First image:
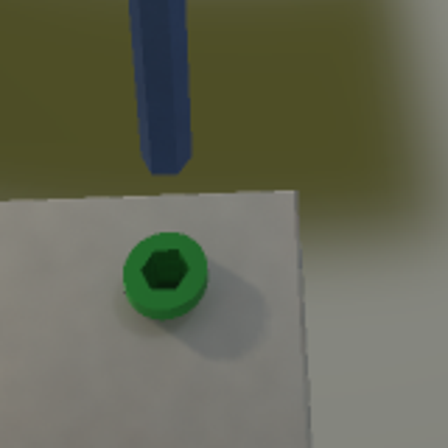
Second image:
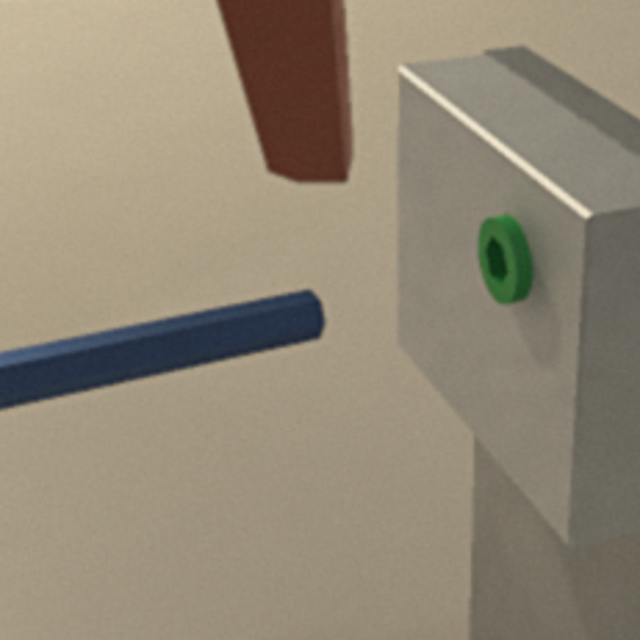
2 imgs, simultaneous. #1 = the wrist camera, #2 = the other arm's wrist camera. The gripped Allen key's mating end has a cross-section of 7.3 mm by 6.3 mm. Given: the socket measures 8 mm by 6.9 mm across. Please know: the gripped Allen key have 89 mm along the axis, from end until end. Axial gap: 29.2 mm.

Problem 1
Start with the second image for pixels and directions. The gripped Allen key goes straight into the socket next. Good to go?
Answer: No. Move the gripped Allen key 2.5 mm toward the top of the picture and 1.5 mm away from the viewer. Then guide it straight in.
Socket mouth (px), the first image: (165, 269)
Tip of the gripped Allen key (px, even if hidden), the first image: (166, 158)
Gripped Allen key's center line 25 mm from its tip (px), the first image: (159, 33)
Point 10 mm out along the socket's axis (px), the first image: (160, 231)
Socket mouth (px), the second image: (496, 261)
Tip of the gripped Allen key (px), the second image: (317, 313)
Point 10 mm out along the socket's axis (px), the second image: (435, 272)
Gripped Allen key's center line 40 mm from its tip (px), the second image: (23, 376)
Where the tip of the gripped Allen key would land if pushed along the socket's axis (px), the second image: (503, 276)
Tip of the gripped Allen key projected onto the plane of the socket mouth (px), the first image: (180, 277)
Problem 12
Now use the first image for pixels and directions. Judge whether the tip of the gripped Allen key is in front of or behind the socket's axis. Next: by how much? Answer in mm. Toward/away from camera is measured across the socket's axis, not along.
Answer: In front, 1.9 mm
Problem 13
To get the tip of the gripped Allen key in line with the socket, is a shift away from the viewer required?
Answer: Yes
